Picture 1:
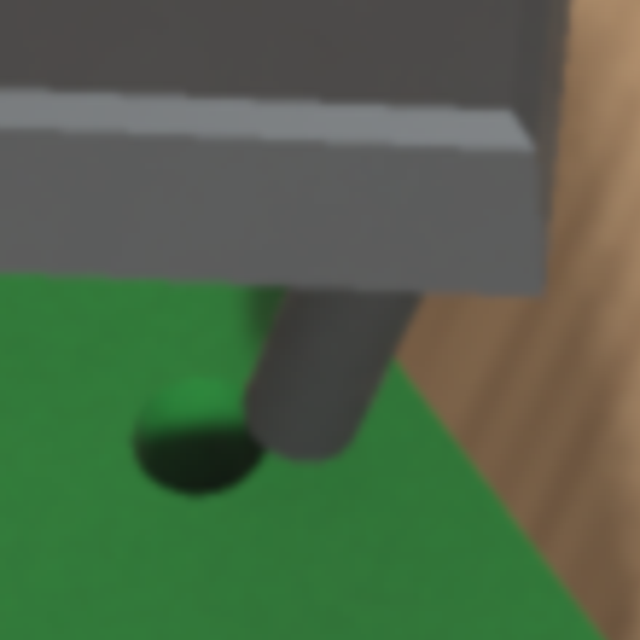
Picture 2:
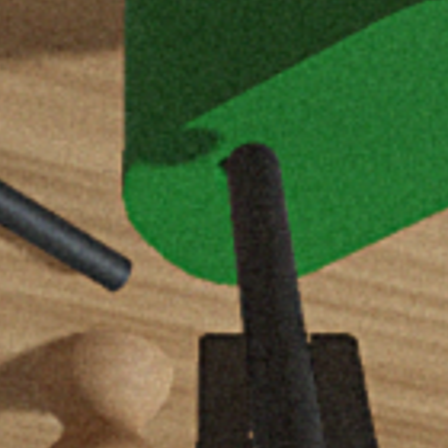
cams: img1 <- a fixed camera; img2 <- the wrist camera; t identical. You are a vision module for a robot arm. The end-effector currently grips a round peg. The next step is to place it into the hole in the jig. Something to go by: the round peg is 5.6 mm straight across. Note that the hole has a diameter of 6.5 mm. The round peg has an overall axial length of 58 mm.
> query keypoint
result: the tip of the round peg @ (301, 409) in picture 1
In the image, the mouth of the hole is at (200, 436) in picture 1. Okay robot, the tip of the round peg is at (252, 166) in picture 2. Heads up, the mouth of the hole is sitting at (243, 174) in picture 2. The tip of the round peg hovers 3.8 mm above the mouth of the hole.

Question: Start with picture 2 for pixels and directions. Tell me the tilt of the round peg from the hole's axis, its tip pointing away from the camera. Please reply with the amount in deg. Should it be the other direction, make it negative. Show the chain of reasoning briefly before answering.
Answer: Tip at (252, 166)
30 mm back along its center line: (273, 328)
If it were straight, that would be at (269, 403)
The difference has a component of 62.4 px toward the camera
At about 7.01 px/mm, that's 62.4 / 7.01 = 8.9 mm
Its tail end leans asin(8.9 / 30) = 17° that way, so its tip points away from the camera
Final answer: 17

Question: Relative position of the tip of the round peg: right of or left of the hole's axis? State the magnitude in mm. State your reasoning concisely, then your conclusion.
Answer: Tip at (252, 166), hole at (243, 174)
Gap along the axis ≈ 3.8 mm
Pushed straight in, it lands at (251, 140)
Its miss has a component of 9.4 px right
Scale that way ≈ 9.4 px/mm
Offset = 9.4 / 9.4 = 1.0 mm
Final answer: right, 1.0 mm

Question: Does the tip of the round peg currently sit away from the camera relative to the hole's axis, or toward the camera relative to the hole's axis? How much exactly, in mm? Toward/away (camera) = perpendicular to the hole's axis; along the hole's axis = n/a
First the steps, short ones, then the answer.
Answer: Picture 2: tip at (252, 166), hole at (243, 174)
Picture 1: tip at (301, 409), hole at (200, 436)
Let g be the gap along the axis, d the offset away from picture 2's camera, and s the offset to the right in picture 2
s ≈ 1.0 mm
In picture 2 it looks -0.8 mm out along the axis: 0.72 g + 0.69 d = -0.8
In picture 1 it looks 4.8 mm across the axis (right is positive): -0.98 d - 0.18 s = 4.8
Solving: g = 3.8 mm, d = -5.1 mm
Final answer: toward, 5.1 mm
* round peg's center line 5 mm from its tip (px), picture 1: (326, 355)
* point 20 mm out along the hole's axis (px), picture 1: (156, 192)
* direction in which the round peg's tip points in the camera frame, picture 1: [-0.24, 0.46, 0.86]
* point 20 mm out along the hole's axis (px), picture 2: (253, 320)
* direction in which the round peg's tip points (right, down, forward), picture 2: [0.00, -0.39, 0.92]
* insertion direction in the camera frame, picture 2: [0.00, -0.65, 0.76]
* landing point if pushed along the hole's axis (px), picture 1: (308, 452)

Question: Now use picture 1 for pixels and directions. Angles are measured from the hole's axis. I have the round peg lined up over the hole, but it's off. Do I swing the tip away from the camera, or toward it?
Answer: Toward the camera.

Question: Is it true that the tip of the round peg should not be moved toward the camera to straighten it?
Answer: No
